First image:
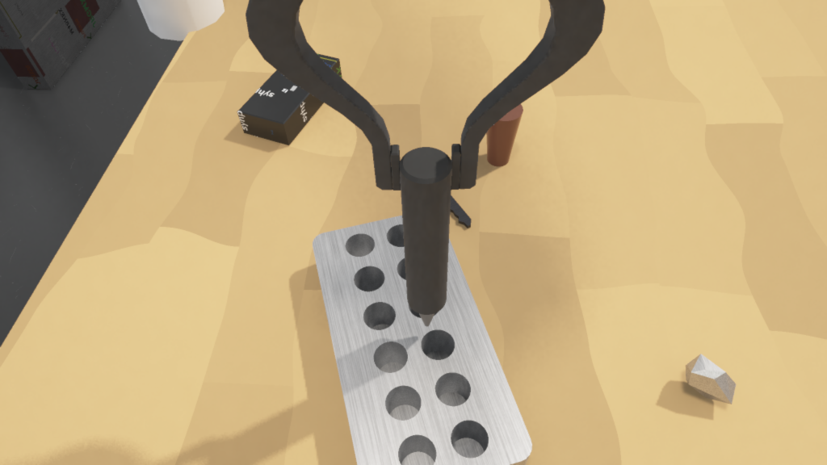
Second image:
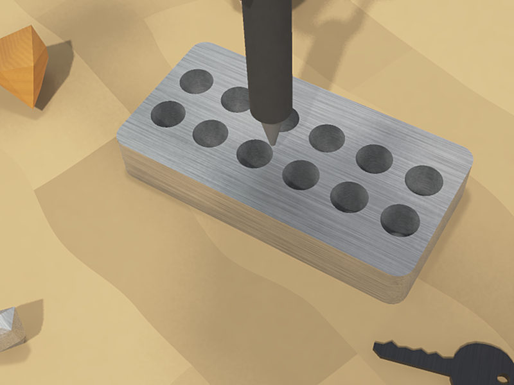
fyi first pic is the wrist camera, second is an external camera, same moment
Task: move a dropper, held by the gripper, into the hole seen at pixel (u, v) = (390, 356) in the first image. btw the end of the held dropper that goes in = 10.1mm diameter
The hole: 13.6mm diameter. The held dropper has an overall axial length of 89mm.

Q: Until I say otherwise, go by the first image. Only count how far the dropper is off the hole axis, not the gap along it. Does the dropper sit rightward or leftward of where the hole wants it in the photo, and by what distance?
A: Rightward, 15.2 mm
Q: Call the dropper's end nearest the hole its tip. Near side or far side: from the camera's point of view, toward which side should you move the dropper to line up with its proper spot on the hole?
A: Near side
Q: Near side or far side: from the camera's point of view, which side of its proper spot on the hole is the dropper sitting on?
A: Far side
